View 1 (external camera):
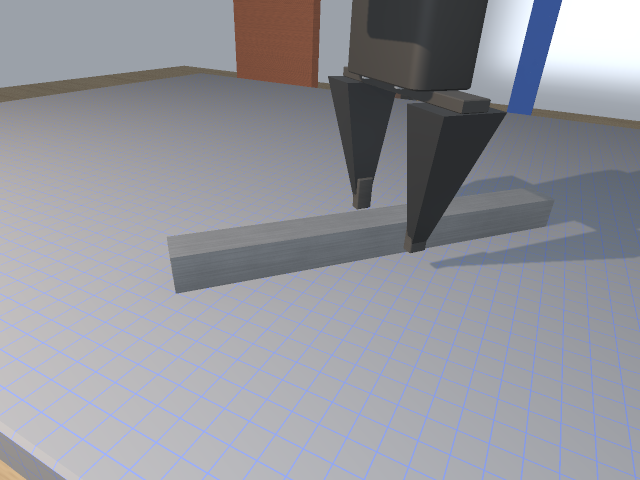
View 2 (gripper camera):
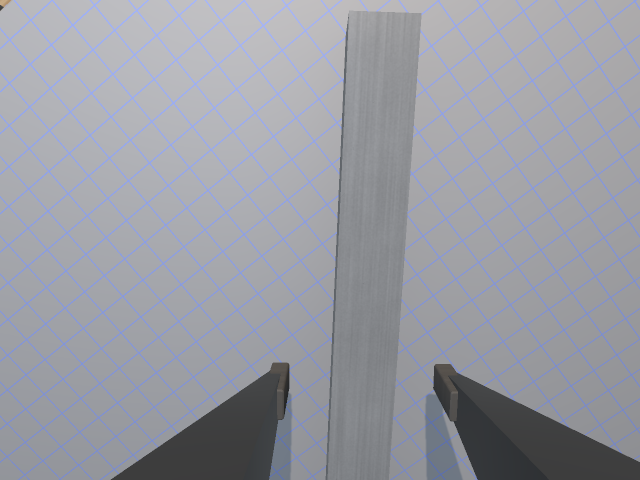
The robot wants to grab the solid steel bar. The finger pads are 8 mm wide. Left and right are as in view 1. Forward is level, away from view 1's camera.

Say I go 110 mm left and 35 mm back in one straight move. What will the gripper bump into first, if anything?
Nothing
